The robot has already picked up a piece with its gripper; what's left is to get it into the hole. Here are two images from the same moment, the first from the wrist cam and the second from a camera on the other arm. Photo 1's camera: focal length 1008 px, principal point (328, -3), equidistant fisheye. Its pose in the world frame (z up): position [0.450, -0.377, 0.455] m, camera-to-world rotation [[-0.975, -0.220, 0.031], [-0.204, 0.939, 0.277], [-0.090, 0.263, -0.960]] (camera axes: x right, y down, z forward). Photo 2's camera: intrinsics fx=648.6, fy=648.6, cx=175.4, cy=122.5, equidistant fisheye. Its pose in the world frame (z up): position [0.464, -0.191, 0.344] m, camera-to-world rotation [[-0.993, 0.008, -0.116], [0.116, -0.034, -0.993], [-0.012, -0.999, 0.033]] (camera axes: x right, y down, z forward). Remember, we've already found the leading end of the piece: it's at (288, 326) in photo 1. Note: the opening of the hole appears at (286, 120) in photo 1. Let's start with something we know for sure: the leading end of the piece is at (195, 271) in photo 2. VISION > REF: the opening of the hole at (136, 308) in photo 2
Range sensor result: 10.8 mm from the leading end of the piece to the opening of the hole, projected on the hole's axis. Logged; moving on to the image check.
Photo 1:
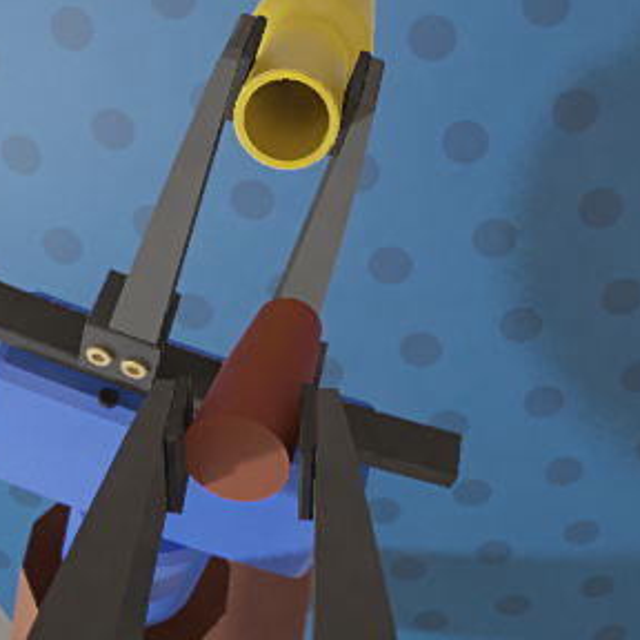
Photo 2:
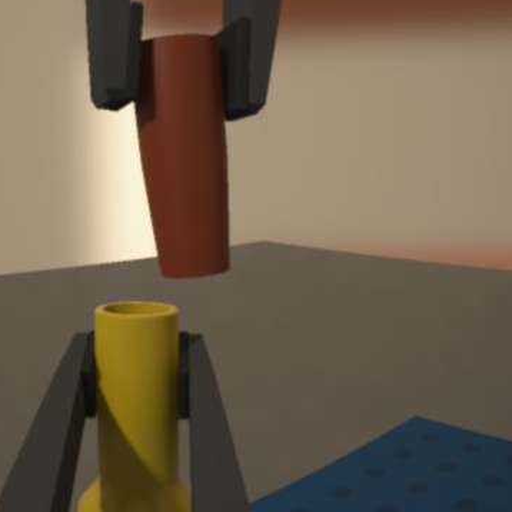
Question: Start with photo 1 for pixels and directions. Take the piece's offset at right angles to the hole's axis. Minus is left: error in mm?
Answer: 7 mm
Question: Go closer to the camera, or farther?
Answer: Closer.
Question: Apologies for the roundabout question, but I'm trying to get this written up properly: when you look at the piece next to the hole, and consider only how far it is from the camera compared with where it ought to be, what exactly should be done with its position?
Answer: Move it closer to the camera
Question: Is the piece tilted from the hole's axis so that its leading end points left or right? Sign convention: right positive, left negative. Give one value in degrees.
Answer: 6
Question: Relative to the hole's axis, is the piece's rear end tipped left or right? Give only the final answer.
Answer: Left
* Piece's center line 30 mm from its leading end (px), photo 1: (243, 438)
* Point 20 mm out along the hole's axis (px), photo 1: (272, 166)
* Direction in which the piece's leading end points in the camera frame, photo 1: [0.16, -0.19, 0.97]
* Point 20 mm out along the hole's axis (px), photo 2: (136, 207)
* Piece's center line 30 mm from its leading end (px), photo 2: (175, 75)
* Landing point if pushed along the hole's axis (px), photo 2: (195, 341)
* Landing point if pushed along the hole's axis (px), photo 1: (294, 294)
